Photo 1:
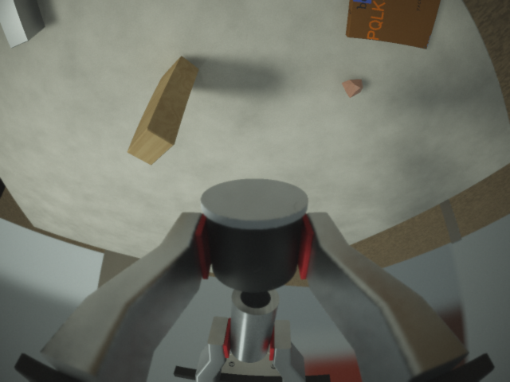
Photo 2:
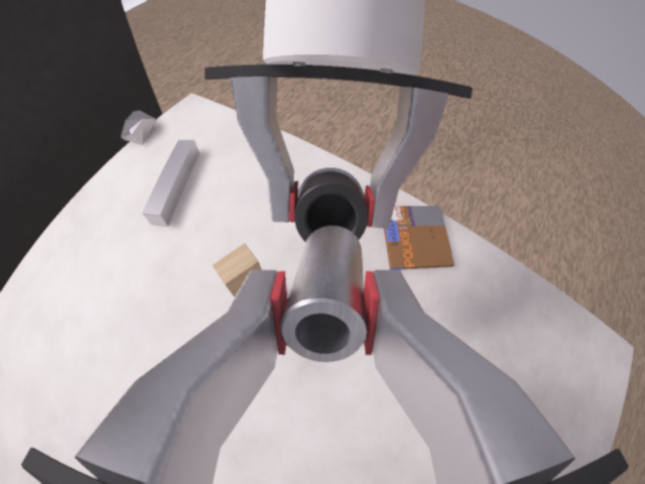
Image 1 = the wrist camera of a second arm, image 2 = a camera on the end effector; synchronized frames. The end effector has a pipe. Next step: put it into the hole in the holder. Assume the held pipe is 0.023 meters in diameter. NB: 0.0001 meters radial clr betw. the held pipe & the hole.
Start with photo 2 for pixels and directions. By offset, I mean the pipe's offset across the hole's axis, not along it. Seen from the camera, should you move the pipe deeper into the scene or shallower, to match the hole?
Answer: Shallower
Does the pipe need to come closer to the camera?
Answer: Yes.
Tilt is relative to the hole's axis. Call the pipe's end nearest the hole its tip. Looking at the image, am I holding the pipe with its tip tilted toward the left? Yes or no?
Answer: No
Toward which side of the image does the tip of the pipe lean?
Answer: Right
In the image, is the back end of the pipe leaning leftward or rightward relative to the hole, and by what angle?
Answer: Leftward, 5°
